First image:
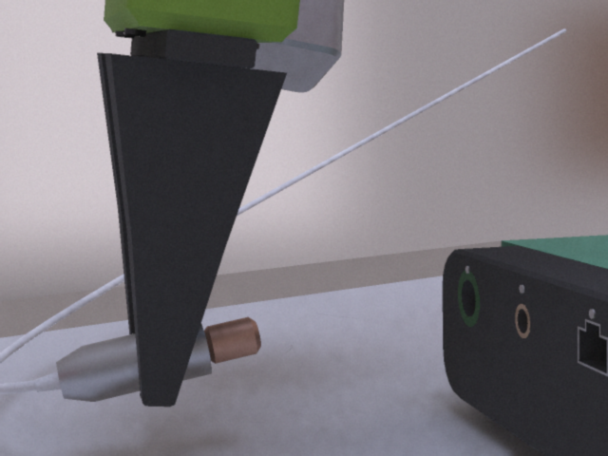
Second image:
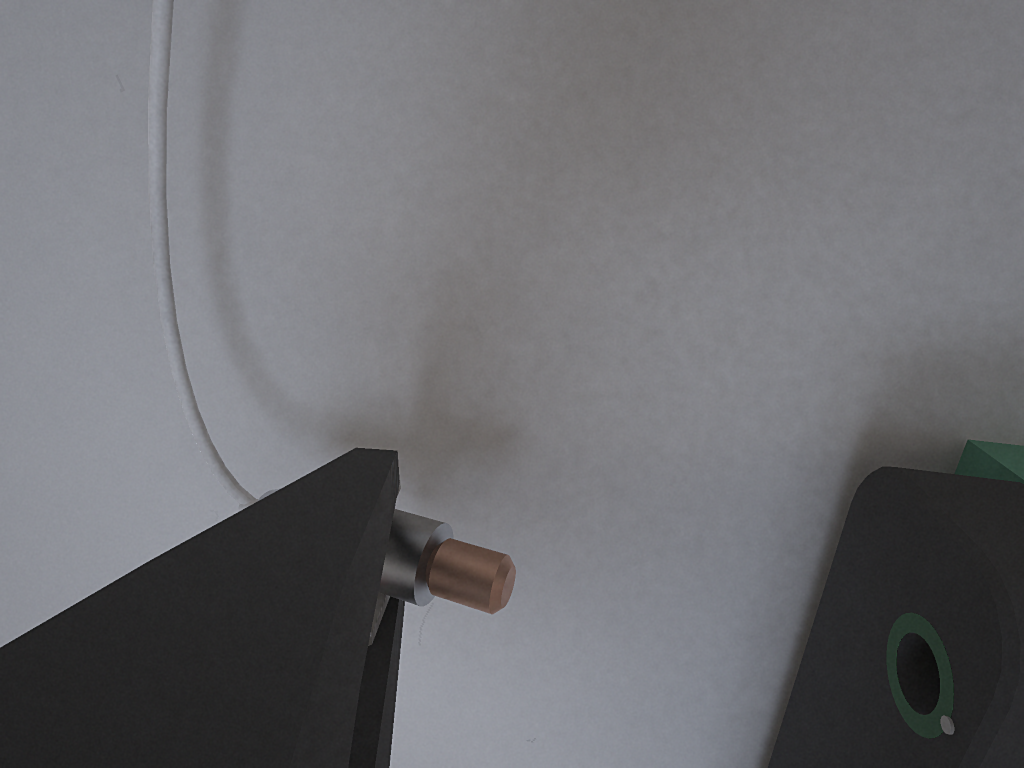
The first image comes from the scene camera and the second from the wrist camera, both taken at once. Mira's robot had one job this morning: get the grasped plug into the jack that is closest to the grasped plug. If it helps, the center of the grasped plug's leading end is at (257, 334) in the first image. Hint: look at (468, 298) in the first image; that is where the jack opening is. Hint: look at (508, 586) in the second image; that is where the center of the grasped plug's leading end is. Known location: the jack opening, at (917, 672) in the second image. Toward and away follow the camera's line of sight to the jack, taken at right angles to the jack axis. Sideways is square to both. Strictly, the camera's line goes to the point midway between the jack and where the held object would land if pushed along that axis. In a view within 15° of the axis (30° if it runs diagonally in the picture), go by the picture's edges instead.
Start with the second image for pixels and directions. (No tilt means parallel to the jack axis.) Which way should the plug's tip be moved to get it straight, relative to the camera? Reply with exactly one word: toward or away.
away
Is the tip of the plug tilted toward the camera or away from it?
toward
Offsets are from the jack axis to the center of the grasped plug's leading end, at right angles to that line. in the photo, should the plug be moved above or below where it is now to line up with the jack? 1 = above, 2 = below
2
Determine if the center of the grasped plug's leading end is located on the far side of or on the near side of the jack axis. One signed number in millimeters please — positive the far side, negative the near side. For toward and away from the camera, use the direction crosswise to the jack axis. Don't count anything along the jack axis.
5.4
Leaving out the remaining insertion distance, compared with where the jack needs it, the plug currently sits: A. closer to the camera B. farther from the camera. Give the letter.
B
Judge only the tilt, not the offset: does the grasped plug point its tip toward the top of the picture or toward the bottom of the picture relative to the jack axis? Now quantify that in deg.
7 deg down
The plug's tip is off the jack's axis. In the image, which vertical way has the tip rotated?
Down
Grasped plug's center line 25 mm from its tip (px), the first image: (163, 356)
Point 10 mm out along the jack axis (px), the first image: (434, 300)
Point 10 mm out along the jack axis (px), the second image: (839, 658)
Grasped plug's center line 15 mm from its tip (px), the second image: (430, 562)
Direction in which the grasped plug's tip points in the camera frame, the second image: [0.94, 0.17, -0.31]
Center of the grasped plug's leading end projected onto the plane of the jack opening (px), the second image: (894, 654)
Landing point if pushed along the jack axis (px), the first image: (471, 318)
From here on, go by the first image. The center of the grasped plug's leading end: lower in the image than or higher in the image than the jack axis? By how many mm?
5.6 mm lower
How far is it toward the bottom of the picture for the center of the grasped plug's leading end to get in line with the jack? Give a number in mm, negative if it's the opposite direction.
-5.6
